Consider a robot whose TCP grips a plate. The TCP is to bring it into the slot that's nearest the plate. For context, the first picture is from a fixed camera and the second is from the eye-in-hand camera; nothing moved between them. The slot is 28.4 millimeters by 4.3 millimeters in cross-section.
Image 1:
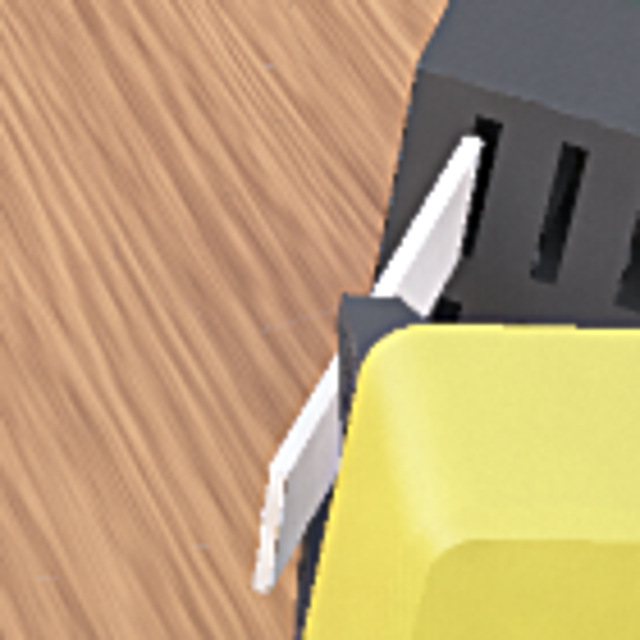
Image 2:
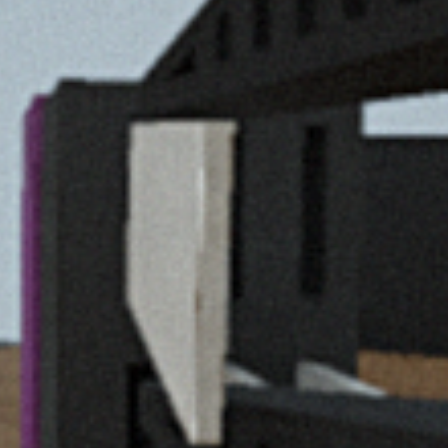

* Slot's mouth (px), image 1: (474,188)
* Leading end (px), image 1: (462,198)
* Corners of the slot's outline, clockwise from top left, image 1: (476,114), (503,123), (472,259), (446,251)
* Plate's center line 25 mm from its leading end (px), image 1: (402,301)
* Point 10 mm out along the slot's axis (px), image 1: (457,226)
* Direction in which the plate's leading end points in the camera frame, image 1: [0.40, -0.55, 0.73]
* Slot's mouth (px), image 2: (142,208)
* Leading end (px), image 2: (137,212)
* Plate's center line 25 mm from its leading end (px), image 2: (153,228)
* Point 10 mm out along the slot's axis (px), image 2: (154,208)
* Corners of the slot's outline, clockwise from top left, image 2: (130,116), (157,117), (154,300), (127,300)
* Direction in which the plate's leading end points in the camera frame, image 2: [-0.14, -0.15, 0.98]
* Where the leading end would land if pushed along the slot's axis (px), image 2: (135,212)
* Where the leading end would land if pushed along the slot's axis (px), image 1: (466,189)
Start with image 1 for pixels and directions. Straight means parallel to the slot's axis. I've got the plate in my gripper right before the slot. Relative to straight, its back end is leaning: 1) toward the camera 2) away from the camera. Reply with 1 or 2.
2
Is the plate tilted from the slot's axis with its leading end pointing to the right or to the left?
Right
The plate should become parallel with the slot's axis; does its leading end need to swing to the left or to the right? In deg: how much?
Left, 4 degrees
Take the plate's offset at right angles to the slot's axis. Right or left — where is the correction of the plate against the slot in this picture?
Right
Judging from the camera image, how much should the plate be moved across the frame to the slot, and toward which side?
1.0 mm toward the right
